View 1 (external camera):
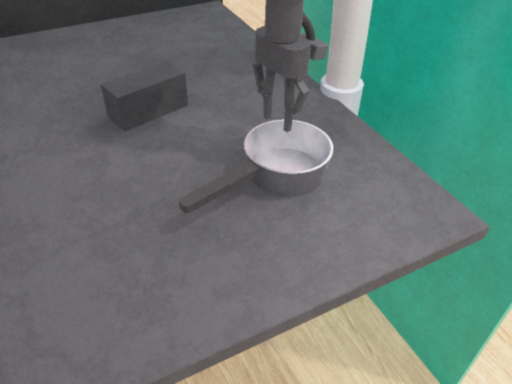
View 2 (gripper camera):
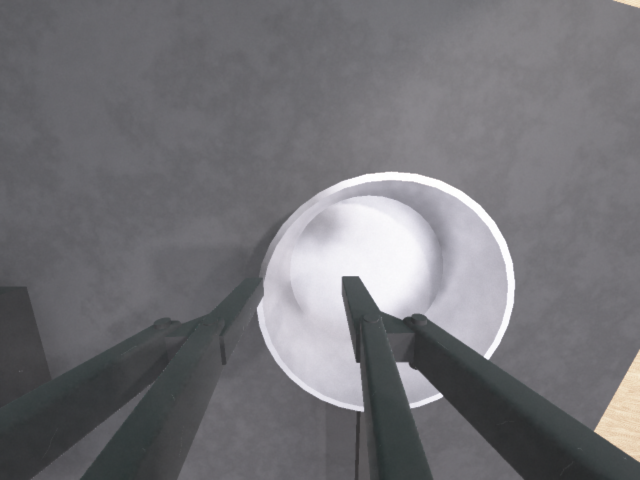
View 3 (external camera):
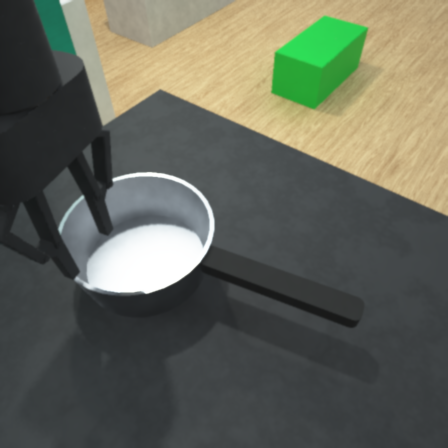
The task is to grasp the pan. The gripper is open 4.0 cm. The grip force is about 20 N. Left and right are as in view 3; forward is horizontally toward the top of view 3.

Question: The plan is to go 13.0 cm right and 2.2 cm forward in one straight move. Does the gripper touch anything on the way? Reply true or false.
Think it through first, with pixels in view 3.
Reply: Path of the gripper's tip: (90, 251) to (240, 230)
Height above the table: 6.8 cm to 6.8 cm
Nothing is in the way.
Answer: false
